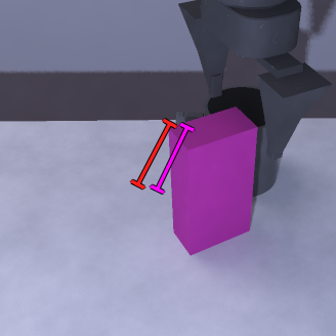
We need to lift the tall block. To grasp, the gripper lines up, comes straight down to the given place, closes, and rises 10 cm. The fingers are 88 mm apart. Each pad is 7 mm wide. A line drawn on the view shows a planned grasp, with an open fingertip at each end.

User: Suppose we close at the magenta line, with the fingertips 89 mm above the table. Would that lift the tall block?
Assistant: No.
